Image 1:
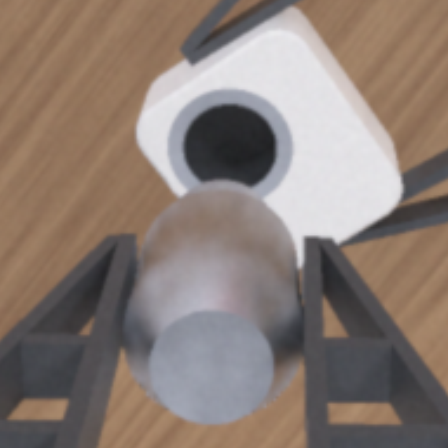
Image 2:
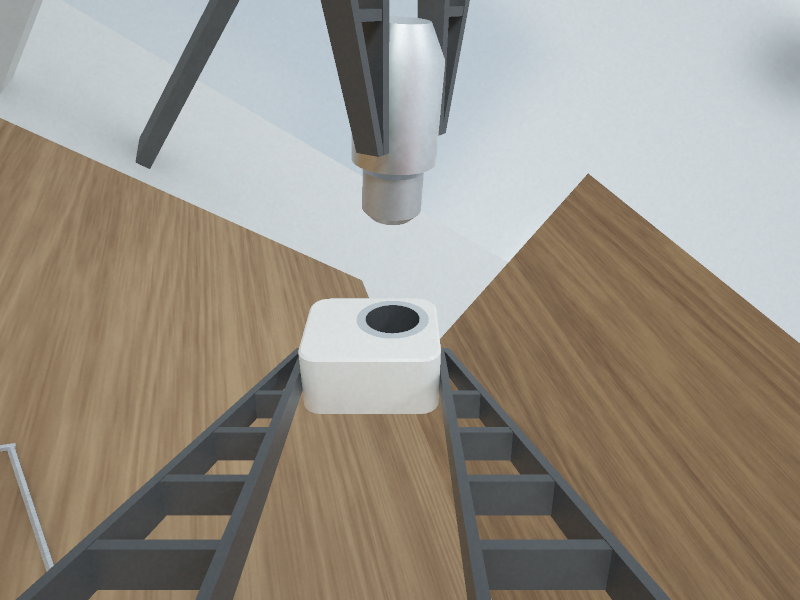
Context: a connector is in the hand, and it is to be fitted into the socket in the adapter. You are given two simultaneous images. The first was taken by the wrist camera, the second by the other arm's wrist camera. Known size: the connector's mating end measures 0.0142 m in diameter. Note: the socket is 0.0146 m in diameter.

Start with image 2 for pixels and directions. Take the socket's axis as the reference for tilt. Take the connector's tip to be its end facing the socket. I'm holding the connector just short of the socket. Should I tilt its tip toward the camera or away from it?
Toward the camera.
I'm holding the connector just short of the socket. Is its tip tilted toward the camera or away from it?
Away from the camera.
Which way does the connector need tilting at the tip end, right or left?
Right
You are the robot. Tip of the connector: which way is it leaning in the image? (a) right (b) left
b
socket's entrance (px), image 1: (230, 148)
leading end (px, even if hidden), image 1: (221, 226)
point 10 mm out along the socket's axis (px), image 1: (227, 172)
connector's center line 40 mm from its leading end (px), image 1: (212, 356)
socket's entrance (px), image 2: (392, 318)
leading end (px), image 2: (391, 216)
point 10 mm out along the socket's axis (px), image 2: (392, 285)
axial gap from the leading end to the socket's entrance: 29.1 mm
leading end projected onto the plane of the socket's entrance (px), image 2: (391, 318)
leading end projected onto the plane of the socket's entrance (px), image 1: (231, 148)
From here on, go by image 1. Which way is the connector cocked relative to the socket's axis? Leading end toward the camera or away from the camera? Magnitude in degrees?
away, 5°
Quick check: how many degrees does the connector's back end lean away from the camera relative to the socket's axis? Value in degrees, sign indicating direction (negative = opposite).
-5
